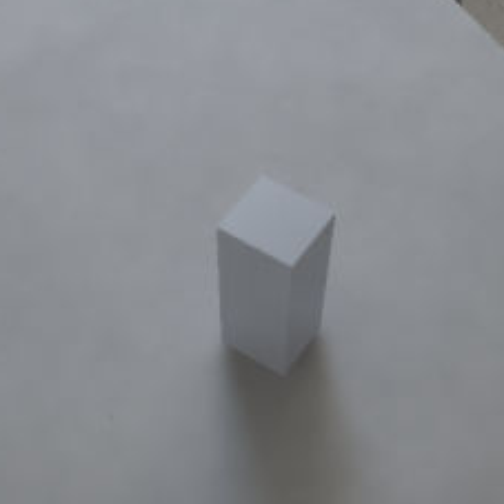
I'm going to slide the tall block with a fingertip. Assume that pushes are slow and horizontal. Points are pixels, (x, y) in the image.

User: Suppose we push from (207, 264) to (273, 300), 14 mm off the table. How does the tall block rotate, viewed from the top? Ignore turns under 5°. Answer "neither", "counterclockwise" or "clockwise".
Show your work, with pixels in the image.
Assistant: In the image, it goes mostly right.
The center of mass is at (273, 282). Projected to the push's height, it's at (271, 314).
The push's line passes above the center of mass.
Pushing right, above the center of mass, turns it clockwise.
Answer: clockwise
